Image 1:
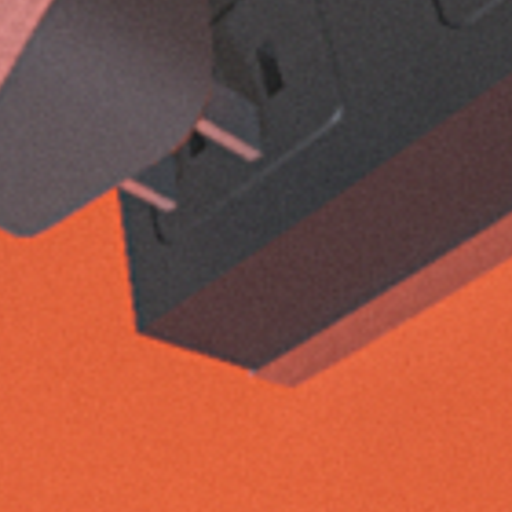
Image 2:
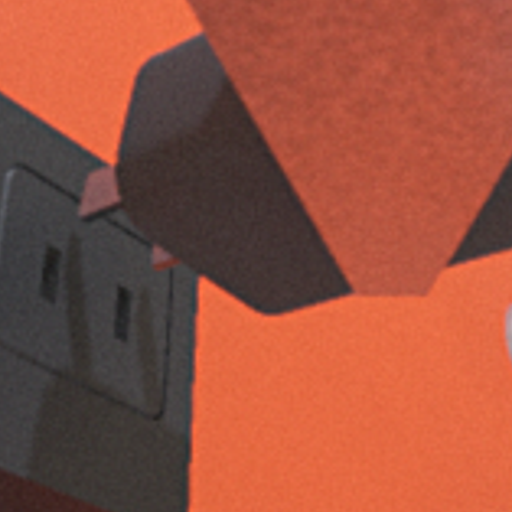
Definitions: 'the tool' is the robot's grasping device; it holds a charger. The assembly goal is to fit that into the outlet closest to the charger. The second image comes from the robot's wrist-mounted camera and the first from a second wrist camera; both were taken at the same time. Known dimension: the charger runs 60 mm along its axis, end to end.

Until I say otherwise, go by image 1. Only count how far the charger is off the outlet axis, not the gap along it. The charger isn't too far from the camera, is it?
No, it isn't.

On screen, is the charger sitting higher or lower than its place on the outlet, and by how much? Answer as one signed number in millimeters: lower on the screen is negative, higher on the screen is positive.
-7.1 mm

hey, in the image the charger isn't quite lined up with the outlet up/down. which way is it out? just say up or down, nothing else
down

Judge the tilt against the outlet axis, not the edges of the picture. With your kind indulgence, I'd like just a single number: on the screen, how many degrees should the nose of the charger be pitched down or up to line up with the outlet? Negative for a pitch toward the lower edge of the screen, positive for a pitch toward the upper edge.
+4.8°

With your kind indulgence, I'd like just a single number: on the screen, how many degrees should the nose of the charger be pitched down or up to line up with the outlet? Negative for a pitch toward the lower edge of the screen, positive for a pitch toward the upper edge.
+4.8°

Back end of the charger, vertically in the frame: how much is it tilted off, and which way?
4.8°, up

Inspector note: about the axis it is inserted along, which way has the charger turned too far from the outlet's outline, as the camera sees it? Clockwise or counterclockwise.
clockwise

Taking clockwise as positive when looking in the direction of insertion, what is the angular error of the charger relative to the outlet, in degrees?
4.1°
